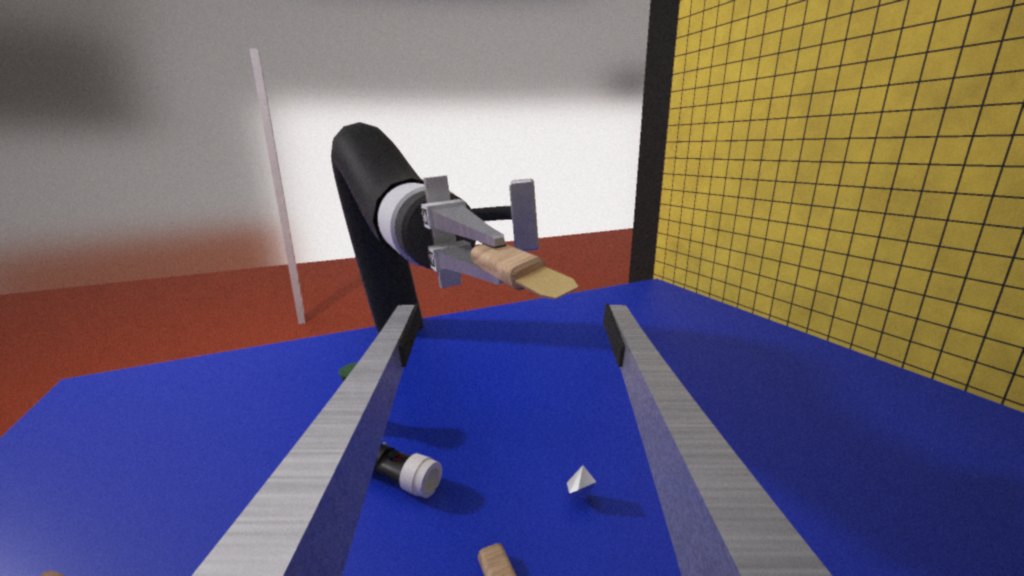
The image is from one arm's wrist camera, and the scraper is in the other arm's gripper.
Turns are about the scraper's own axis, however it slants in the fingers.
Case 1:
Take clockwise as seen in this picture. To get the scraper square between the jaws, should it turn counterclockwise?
no

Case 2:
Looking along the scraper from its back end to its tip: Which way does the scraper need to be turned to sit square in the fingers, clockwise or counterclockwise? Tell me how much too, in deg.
counterclockwise, 13 degrees

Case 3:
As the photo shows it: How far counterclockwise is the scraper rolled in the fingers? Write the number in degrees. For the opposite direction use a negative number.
13
